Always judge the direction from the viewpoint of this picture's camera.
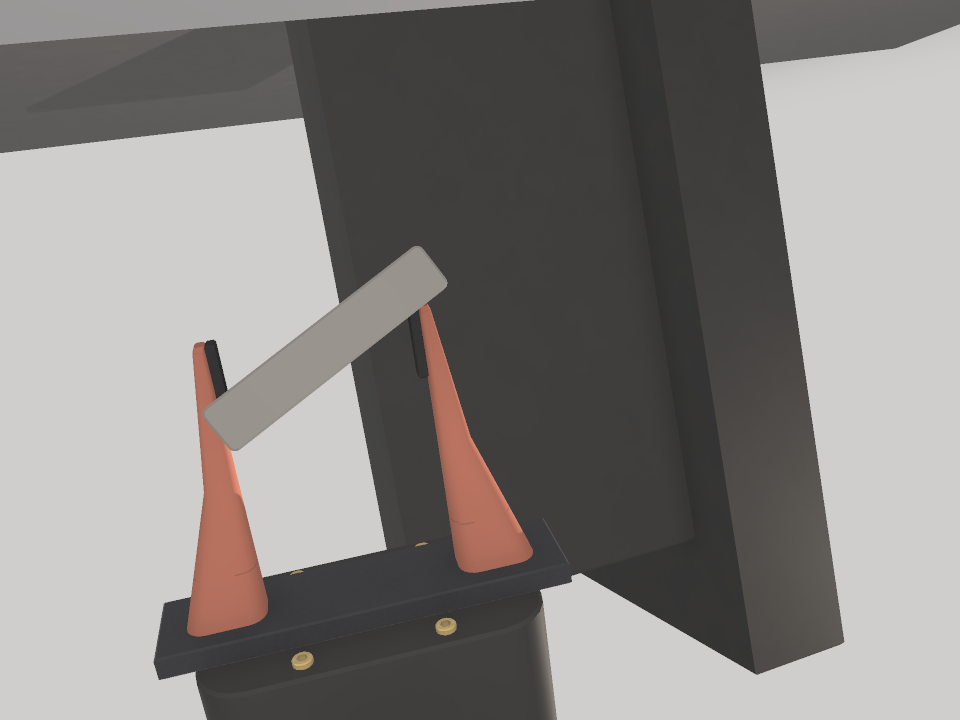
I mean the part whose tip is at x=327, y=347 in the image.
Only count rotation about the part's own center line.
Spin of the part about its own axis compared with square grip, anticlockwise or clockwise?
anticlockwise
